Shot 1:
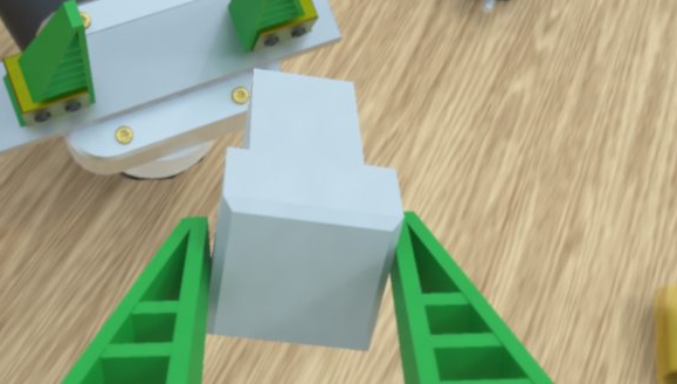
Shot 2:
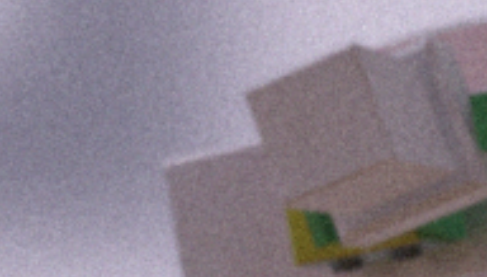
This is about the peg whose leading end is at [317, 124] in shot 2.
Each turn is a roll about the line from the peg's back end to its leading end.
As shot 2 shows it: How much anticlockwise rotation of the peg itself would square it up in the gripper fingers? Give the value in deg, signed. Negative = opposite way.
-10

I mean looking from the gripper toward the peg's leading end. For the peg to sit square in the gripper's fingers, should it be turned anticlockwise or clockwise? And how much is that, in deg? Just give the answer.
Anticlockwise, 10°

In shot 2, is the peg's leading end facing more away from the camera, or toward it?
Toward
